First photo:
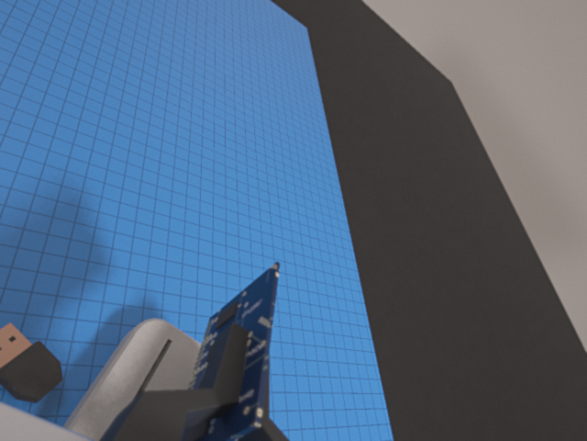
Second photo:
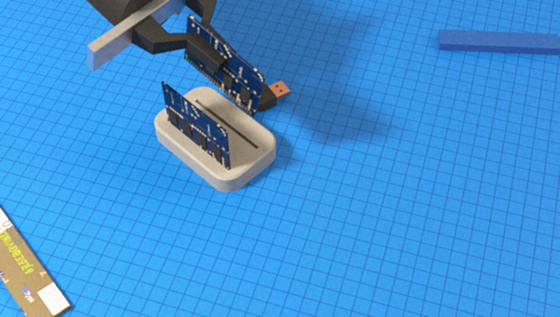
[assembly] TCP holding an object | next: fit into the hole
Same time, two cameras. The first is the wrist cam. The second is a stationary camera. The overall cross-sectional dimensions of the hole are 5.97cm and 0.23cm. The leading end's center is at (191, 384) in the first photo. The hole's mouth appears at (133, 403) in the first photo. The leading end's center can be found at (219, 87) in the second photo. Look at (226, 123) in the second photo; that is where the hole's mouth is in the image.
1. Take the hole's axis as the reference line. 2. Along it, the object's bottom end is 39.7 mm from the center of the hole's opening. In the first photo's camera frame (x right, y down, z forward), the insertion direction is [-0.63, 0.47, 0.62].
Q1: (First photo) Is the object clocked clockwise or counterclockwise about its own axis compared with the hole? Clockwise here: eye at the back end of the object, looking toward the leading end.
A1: counterclockwise
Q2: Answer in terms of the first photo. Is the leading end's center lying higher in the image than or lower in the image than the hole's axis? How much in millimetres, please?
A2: lower, 2.2 mm
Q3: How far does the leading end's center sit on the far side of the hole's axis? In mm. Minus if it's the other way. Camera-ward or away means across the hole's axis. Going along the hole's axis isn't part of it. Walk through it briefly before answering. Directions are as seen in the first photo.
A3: The first photo: leading end at (191, 384), hole at (133, 403)
The second photo: leading end at (219, 87), hole at (226, 123)
Let g be the gap along the axis, d the offset away from the first photo's camera, and s the offset downward in the first photo
s ≈ 2.2 mm
In the first photo it looks 18.3 mm out along the axis: 0.35 g + 0.94 d - 0.02 s = 18.3
In the second photo it looks 22.7 mm out along the axis: 0.66 g - 0.75 d + 0.01 s = 22.7
Solving: g = 39.7 mm, d = 4.7 mm
Answer: 4.7
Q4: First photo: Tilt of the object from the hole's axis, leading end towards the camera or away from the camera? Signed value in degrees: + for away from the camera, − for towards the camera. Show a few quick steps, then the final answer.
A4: Leading end at (191, 384)
30 mm back along its center line: (244, 345)
If it were straight, that would be at (237, 364)
The difference has a component of 14.7 px away from the camera
At about 2.77 px/mm, that's 14.7 / 2.77 = 5.3 mm
Its back end leans asin(5.3 / 30) = 10° that way, so its leading end points towards the camera
Answer: -10
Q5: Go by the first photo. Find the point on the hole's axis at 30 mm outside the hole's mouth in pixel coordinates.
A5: (165, 389)
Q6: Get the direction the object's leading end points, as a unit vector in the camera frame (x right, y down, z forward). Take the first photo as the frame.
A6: [-0.67, 0.60, 0.43]
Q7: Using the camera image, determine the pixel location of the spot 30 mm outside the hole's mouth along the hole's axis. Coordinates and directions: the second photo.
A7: (223, 92)
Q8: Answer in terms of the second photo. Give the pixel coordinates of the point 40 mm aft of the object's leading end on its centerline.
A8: (225, 48)
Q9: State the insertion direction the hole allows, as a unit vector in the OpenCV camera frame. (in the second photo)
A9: [0.00, 0.62, 0.79]
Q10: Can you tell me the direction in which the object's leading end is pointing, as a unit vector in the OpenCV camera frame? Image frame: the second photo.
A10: [-0.16, 0.47, 0.87]
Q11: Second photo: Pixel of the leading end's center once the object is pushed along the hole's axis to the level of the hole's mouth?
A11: (223, 128)
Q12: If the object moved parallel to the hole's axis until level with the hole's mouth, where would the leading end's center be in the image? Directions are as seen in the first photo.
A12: (146, 404)
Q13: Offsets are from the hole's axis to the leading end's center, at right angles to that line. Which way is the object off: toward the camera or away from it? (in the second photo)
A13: Toward the camera, 4.5 mm.
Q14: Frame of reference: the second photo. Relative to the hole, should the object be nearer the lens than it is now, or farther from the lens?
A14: Farther
